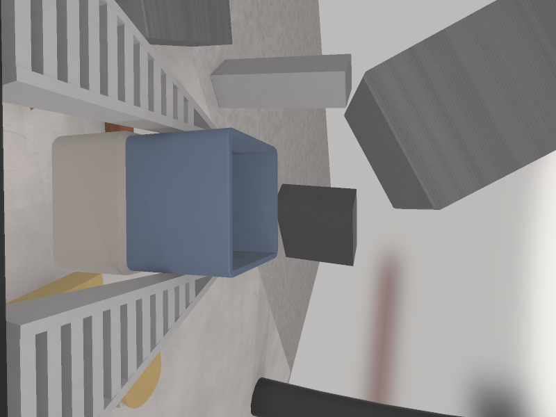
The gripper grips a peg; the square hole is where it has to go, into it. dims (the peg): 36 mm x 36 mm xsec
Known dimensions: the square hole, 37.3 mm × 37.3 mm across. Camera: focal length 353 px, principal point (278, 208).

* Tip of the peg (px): (380, 153)
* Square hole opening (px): (257, 202)
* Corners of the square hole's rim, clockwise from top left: (231, 134), (276, 152), (276, 252), (232, 271)
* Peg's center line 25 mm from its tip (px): (462, 110)
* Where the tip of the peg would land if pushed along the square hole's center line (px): (254, 159)
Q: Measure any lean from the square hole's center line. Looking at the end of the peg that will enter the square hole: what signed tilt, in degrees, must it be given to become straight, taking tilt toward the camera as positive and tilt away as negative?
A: -17°
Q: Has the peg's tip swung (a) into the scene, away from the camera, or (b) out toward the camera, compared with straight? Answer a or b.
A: b
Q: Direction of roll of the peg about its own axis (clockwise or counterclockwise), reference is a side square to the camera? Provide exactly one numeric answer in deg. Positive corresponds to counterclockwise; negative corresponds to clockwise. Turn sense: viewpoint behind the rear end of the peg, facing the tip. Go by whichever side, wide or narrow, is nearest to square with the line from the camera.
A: -1
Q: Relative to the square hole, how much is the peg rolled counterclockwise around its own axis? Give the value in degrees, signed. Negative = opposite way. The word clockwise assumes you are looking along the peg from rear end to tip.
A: 3
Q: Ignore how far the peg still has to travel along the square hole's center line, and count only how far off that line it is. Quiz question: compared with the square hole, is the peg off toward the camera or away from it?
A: Toward it
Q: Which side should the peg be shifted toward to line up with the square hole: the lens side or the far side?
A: the far side
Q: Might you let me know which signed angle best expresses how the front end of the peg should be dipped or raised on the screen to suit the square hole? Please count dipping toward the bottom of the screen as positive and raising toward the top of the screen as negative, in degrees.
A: -27°
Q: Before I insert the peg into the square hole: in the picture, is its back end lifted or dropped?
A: Lifted
